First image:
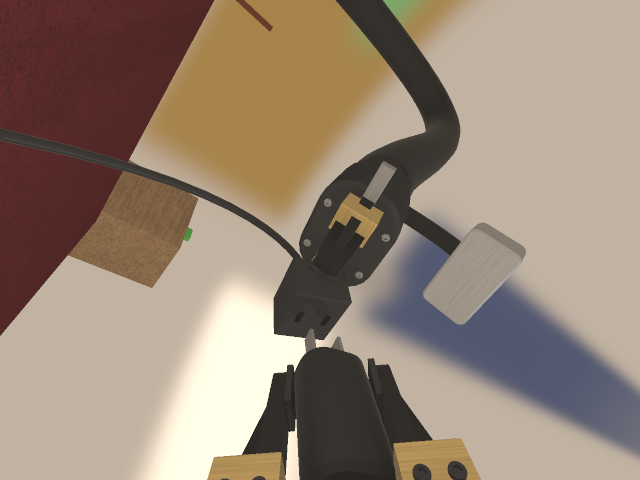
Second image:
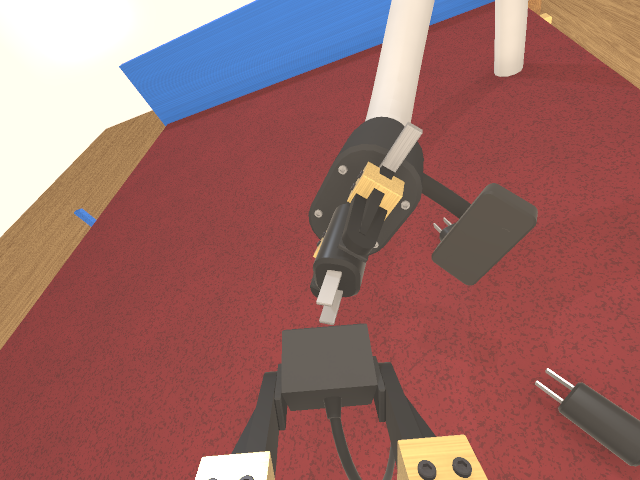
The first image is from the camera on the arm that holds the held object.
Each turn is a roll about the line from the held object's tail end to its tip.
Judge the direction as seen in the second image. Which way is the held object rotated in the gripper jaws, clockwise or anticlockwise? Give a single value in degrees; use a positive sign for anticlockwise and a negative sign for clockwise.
28.0
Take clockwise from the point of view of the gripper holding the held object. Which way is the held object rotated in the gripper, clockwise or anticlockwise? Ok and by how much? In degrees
28.0° clockwise
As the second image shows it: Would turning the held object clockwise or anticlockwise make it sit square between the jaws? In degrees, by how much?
28.0° clockwise
